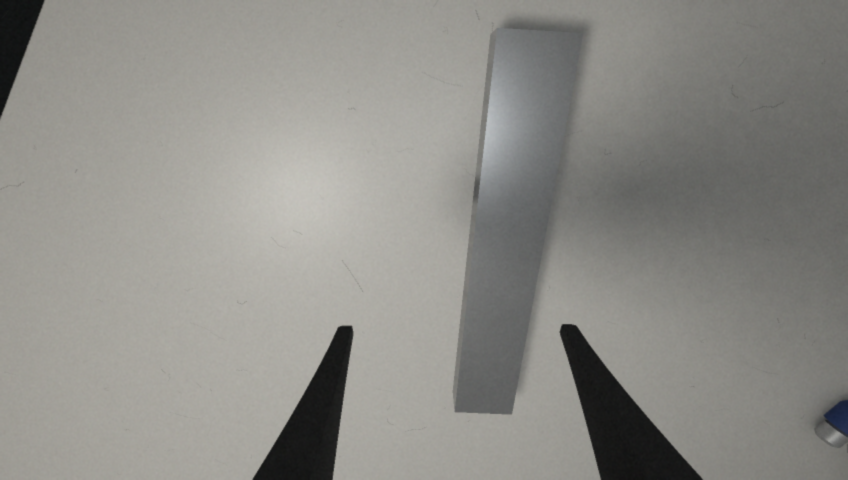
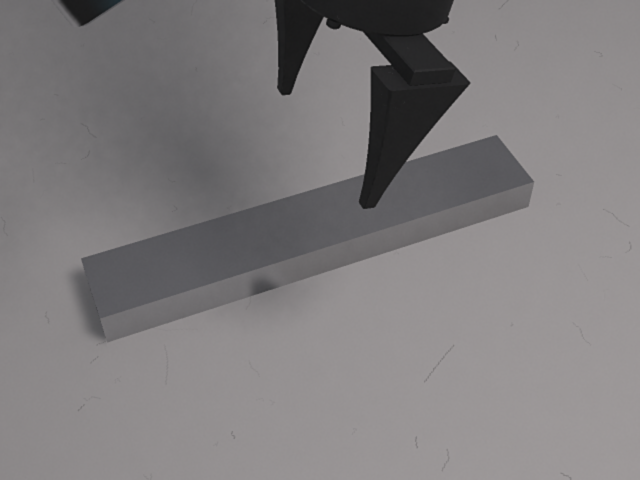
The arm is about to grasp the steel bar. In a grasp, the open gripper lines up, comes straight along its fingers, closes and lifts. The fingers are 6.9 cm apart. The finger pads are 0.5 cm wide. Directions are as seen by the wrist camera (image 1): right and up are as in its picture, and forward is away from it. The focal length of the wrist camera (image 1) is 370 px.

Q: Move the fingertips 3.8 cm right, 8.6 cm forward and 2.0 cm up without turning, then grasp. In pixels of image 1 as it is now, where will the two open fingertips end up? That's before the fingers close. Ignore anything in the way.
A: [449, 257] and [571, 256]

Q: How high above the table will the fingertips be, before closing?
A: 1.1 cm

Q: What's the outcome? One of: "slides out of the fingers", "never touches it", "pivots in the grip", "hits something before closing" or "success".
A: success

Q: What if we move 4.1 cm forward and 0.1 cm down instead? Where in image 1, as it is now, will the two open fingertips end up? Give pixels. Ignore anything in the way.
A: [370, 308] and [526, 307]

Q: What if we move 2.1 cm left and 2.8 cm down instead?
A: [291, 412] and [498, 411]

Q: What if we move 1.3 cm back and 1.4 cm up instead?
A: [344, 292] and [576, 290]
